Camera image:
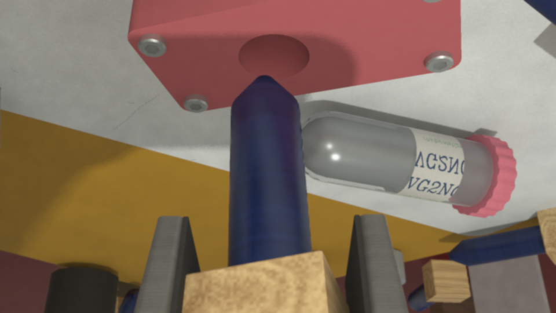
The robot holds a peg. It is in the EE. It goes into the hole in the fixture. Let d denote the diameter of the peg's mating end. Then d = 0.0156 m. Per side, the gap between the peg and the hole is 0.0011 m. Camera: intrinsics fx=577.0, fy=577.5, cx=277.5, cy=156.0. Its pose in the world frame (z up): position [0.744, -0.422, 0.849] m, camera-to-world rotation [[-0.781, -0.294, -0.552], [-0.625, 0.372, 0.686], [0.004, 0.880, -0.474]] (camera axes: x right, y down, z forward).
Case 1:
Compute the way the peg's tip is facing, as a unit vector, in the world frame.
[-0.09, 0.17, -0.98]
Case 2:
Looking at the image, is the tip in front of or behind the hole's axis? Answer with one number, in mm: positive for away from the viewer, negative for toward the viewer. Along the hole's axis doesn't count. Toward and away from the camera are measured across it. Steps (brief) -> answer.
Tip at x=264, y=82, hole at x=274, y=57
Gap along the axis ≈ 10.3 mm
Pushed straight in, it lands at x=264, y=48
Its miss has a component of 9.3 px toward the viewer
Scale that way ≈ 2.56 px/mm
Offset = 9.3 / 2.56 = 3.6 mm
So: -3.6
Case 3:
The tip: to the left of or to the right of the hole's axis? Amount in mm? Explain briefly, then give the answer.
Tip at x=264, y=82, hole at x=274, y=57
Gap along the axis ≈ 10.3 mm
Pushed straight in, it lands at x=264, y=48
Its miss has a component of 9.3 px to the left
Scale that way ≈ 4.04 px/mm
Offset = 9.3 / 4.04 = 2.3 mm
So: 2.3 mm left
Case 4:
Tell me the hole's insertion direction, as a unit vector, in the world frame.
[0.00, 0.00, -1.00]
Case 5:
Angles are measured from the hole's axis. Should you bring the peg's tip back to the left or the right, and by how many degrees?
The right, 2°
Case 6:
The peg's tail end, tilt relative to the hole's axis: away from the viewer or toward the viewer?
Toward
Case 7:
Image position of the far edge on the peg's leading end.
x=264, y=90
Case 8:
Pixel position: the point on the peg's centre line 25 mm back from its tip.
x=267, y=165
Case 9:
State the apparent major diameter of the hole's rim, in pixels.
71
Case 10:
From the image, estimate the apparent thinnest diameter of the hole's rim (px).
44
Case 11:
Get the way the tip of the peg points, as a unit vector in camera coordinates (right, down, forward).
[-0.04, -0.77, 0.63]
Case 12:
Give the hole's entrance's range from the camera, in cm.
14.6 cm
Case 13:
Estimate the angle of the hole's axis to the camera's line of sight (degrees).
52
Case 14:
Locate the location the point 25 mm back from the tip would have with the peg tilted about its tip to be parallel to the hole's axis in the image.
x=263, y=177
